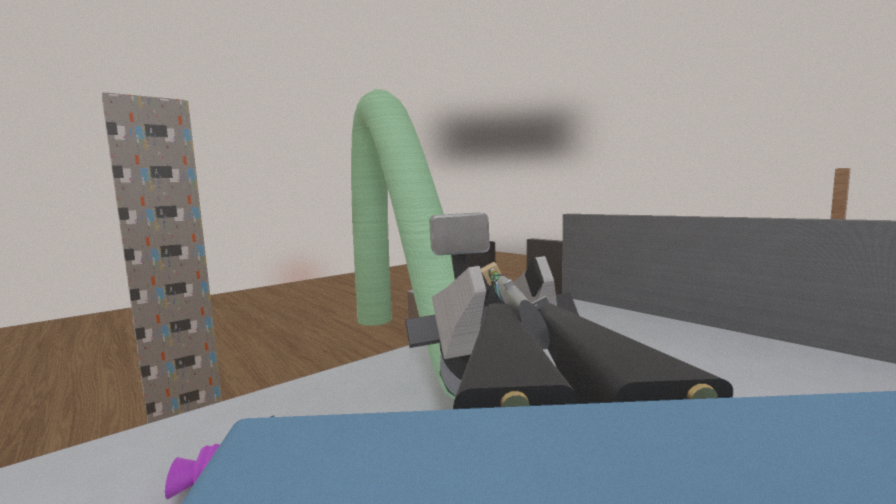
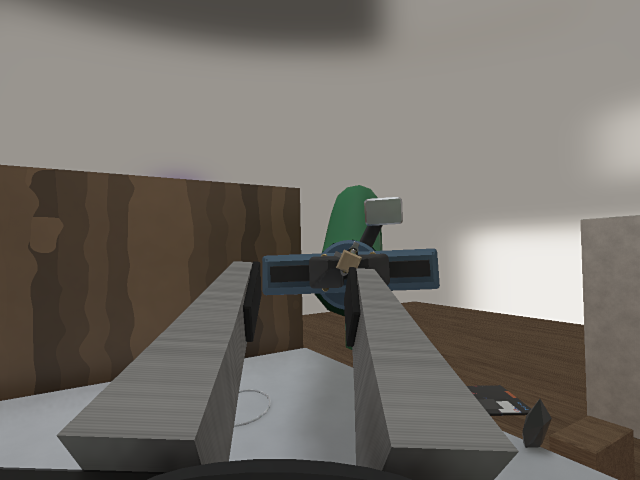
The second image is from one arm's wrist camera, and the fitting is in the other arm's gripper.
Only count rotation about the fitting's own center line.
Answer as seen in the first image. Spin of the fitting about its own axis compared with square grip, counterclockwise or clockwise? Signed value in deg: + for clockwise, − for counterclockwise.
-26
